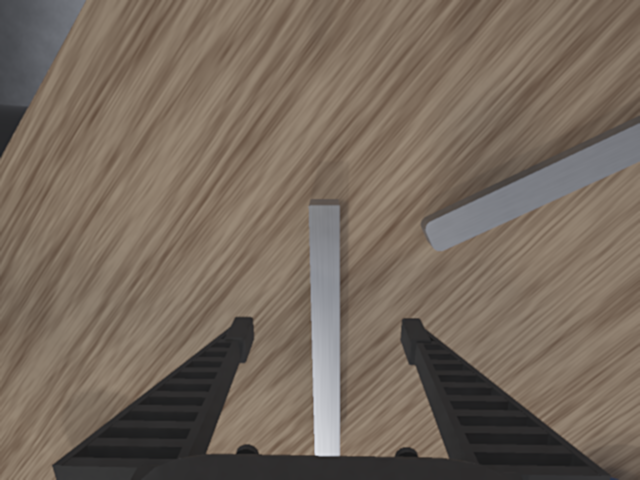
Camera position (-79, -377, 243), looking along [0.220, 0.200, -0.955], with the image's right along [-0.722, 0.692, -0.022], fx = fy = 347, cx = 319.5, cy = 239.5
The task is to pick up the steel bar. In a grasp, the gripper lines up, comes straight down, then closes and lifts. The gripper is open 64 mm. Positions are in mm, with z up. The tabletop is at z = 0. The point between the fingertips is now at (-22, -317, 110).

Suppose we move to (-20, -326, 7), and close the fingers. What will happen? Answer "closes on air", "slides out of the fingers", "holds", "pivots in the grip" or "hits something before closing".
pivots in the grip

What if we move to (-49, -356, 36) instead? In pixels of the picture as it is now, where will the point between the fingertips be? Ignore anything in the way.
(315, 194)

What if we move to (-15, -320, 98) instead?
(313, 320)

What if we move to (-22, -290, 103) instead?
(367, 359)

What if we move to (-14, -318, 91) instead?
(315, 316)
